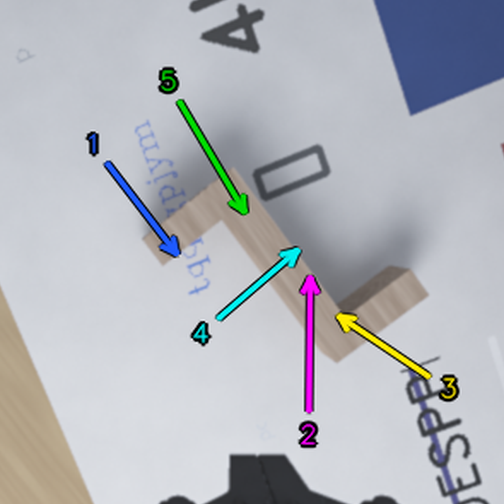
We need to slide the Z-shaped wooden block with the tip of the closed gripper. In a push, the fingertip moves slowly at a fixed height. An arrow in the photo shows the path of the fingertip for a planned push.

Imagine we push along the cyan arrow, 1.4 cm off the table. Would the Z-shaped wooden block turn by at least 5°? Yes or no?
No
